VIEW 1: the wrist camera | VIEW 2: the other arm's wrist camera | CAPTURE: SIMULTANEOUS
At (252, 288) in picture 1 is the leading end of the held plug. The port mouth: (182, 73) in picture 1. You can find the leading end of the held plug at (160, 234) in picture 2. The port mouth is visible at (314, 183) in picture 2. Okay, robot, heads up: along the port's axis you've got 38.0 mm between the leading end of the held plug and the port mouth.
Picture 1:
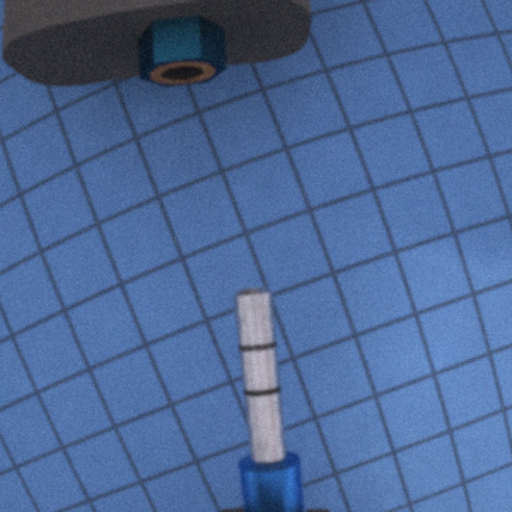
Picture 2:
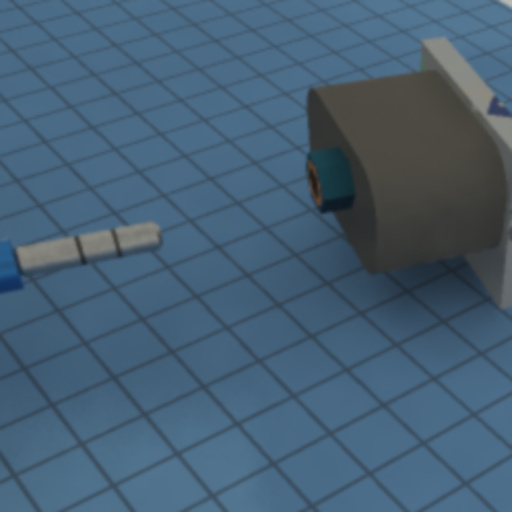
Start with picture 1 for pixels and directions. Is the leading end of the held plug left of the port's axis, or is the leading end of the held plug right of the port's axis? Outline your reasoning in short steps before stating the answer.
Tip at (252, 288), port at (182, 73)
Gap along the axis ≈ 38.0 mm
Pushed straight in, it lands at (236, 67)
Its miss has a component of 54.5 px right
Scale that way ≈ 6.08 px/mm
Offset = 54.5 / 6.08 = 9.0 mm
Final answer: right
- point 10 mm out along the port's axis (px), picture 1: (185, 127)
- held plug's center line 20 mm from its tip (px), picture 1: (263, 405)
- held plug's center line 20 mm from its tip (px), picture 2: (65, 253)
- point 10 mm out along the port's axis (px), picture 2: (273, 191)
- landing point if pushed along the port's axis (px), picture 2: (325, 203)
